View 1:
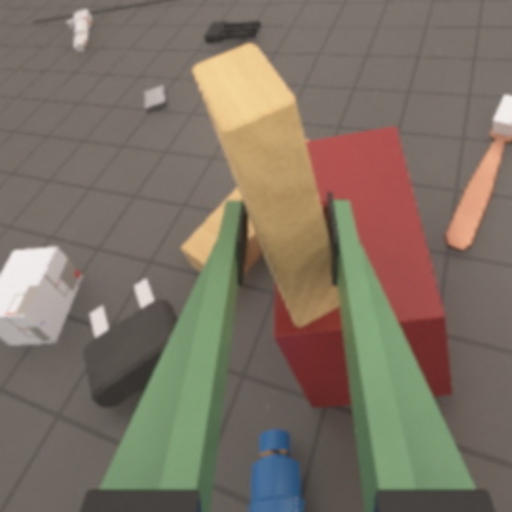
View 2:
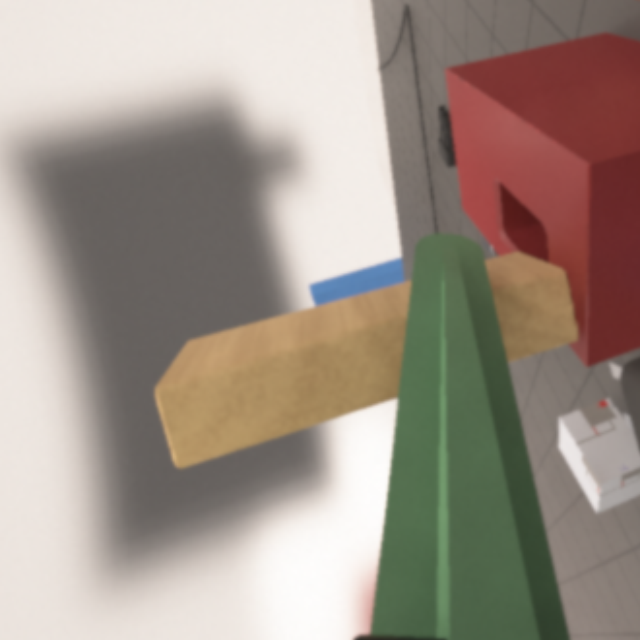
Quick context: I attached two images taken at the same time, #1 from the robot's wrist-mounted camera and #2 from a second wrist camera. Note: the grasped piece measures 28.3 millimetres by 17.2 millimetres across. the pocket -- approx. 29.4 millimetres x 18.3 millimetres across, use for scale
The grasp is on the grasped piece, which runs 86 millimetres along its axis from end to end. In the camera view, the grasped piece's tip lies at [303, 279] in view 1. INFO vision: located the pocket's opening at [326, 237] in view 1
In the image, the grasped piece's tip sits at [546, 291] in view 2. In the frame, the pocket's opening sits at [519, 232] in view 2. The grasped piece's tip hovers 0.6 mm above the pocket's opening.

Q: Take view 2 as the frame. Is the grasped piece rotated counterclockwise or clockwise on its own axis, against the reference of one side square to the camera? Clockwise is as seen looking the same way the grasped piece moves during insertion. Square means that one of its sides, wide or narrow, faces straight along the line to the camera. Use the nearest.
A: Clockwise
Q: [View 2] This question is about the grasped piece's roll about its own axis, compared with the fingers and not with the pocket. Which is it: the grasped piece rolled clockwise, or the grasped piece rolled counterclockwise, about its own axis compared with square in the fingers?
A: Counterclockwise
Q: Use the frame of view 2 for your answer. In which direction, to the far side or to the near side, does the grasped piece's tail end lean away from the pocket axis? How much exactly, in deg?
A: Near side, 1°
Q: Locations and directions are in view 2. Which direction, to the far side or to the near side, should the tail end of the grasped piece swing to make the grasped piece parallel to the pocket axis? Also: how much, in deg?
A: Far side, 1°
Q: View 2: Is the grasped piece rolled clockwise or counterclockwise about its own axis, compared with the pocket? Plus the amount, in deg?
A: Counterclockwise, 23°
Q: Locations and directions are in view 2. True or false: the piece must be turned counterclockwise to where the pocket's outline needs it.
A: False
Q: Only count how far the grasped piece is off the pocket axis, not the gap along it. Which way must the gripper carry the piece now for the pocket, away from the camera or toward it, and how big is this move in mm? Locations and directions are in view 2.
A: Away from the camera, 6.2 mm.
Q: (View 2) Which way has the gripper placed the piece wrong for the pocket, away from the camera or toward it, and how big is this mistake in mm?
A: Toward the camera, 6.2 mm.
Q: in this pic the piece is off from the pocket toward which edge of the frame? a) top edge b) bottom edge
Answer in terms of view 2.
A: b
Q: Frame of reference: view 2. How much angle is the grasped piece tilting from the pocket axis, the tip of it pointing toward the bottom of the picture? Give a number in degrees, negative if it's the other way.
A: 2
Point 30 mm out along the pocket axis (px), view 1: [309, 183]
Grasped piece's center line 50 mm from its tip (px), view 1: [271, 181]
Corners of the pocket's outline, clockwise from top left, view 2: [494, 180], [545, 230], [547, 290], [499, 233]
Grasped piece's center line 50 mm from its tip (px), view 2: [348, 349]
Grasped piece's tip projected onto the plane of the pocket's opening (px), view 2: [548, 290]
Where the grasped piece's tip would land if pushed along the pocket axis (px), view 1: [303, 280]
